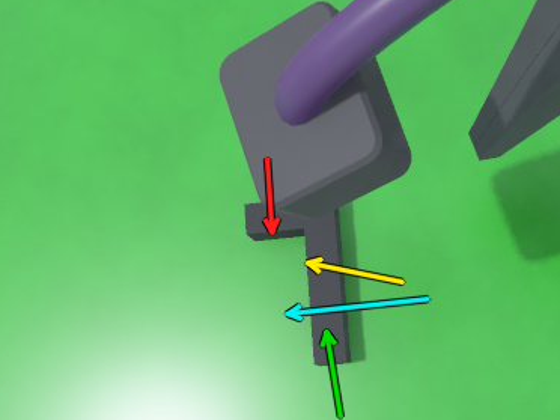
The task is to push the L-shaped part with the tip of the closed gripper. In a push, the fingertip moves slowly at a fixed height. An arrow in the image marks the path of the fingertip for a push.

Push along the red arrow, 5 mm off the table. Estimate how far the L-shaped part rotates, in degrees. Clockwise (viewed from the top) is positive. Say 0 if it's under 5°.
-13
